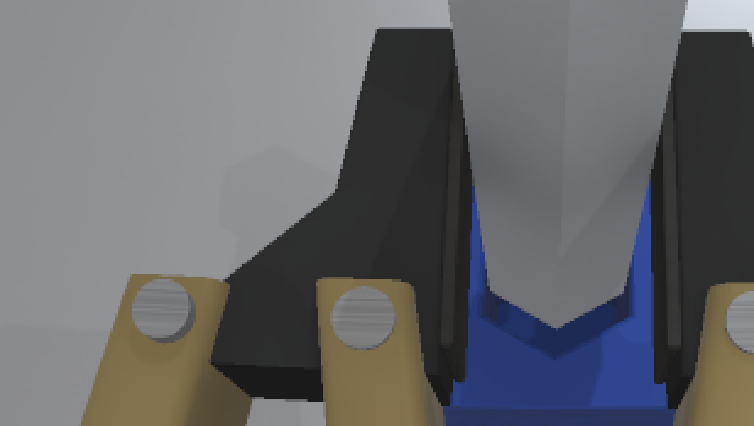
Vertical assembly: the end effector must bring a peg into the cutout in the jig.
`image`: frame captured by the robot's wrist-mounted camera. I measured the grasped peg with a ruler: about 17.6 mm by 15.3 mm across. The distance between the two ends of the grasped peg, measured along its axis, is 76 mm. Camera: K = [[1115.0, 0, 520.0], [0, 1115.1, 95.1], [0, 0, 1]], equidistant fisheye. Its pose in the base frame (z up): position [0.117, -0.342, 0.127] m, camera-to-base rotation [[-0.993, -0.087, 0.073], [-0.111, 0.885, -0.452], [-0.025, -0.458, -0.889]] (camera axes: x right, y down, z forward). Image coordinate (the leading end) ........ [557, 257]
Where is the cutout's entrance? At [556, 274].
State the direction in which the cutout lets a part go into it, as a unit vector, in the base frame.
[0.00, 0.00, -1.00]

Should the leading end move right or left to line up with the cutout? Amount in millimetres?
0.0 mm

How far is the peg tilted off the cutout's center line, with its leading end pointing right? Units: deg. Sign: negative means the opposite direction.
0

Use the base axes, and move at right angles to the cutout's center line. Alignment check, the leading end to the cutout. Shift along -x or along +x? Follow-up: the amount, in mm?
0.0 mm
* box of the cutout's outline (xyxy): [482, 200, 630, 351]
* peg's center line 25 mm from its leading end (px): [560, 172]
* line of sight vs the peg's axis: 19°
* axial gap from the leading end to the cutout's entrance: 5.7 mm
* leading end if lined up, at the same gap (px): [557, 259]
